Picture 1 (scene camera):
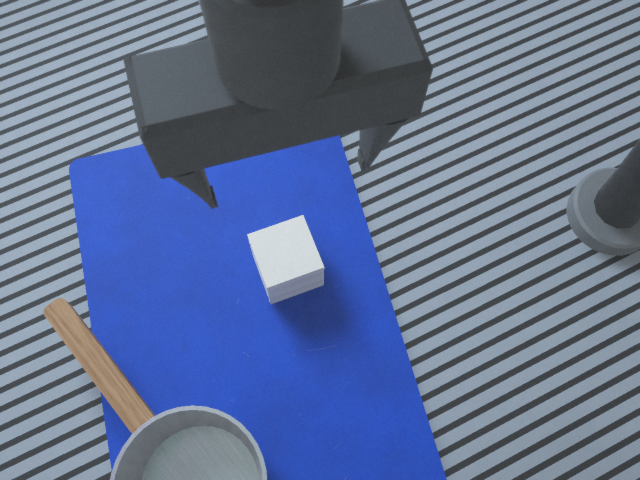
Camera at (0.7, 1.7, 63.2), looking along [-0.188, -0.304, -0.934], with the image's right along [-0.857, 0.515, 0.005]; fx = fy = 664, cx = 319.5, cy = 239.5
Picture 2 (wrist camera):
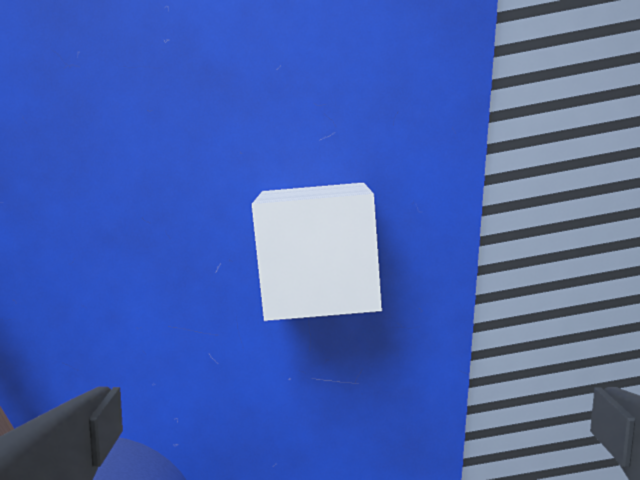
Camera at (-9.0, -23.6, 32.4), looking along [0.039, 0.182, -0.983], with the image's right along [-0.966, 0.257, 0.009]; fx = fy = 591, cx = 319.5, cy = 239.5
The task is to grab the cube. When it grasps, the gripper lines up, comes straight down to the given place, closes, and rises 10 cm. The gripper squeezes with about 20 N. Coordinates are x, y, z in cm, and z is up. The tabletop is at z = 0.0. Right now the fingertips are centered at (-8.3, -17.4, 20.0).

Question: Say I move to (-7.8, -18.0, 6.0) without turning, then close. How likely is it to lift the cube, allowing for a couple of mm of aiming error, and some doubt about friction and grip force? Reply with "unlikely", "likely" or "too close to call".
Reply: unlikely
